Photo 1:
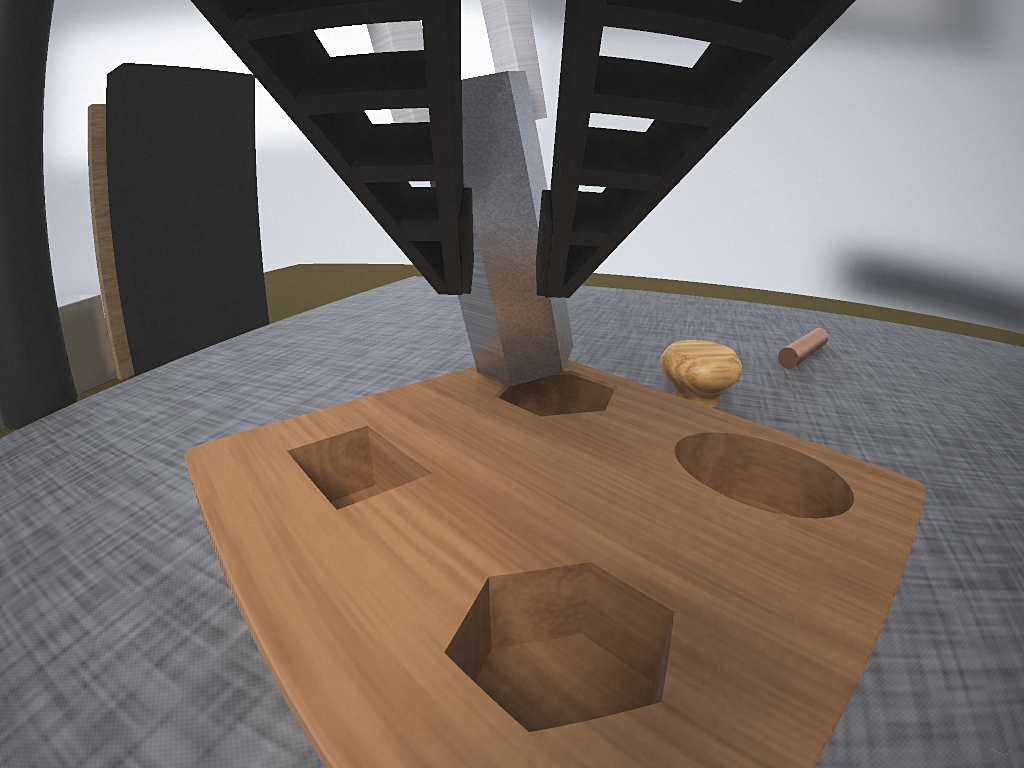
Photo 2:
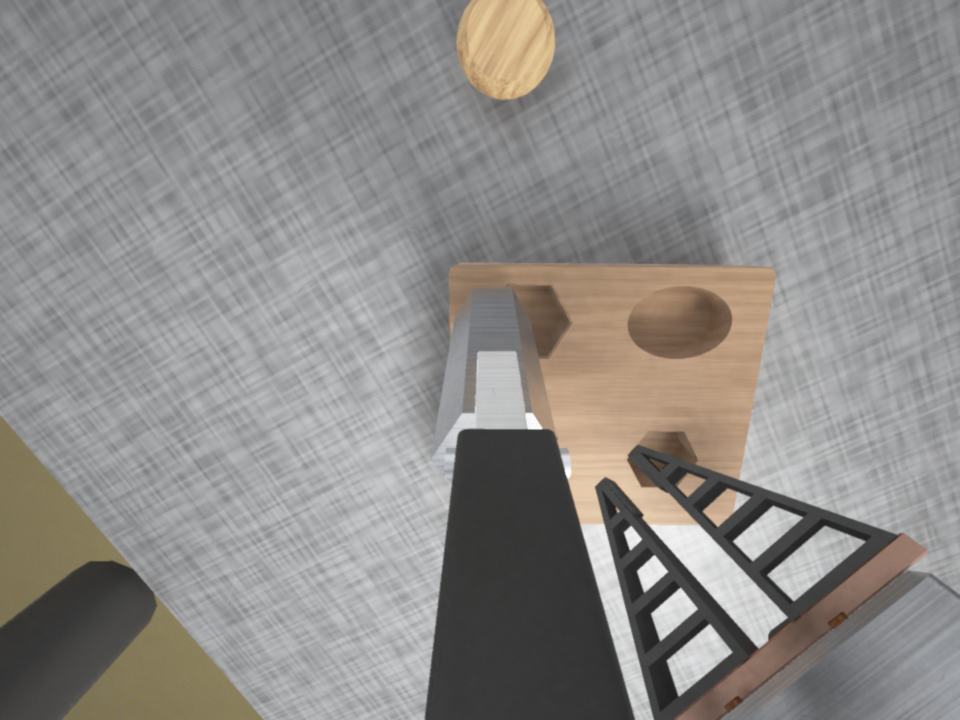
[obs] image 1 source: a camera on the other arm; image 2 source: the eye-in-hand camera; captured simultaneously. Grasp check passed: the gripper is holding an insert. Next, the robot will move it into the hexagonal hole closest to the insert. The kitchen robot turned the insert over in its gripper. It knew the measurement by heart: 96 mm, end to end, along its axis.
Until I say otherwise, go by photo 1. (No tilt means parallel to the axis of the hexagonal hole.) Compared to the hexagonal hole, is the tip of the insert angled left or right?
Right.
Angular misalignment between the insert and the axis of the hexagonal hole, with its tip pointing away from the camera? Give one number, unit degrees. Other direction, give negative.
11
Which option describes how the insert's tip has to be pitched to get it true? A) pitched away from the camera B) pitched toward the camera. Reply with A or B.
B
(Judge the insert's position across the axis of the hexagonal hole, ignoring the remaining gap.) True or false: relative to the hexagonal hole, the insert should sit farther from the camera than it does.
False
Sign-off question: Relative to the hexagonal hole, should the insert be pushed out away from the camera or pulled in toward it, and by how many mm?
In toward the camera, 14.5 mm
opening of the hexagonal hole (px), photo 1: (557, 390)
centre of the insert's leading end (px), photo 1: (525, 359)
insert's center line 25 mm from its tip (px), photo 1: (512, 294)
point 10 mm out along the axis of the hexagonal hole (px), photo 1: (558, 362)
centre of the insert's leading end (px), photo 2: (492, 318)
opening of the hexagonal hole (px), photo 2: (529, 321)
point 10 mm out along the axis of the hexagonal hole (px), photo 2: (531, 325)
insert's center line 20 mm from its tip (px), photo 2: (492, 337)
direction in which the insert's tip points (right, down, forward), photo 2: [0.00, -0.49, 0.87]
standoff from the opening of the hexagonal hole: 6.2 mm
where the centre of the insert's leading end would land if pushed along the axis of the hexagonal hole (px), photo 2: (491, 317)
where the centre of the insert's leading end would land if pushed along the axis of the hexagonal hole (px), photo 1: (525, 375)
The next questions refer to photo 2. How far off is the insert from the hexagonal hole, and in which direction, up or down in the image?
2.4 mm up
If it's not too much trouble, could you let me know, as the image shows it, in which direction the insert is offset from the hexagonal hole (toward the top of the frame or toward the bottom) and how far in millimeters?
Toward the top of the frame, 2.4 mm
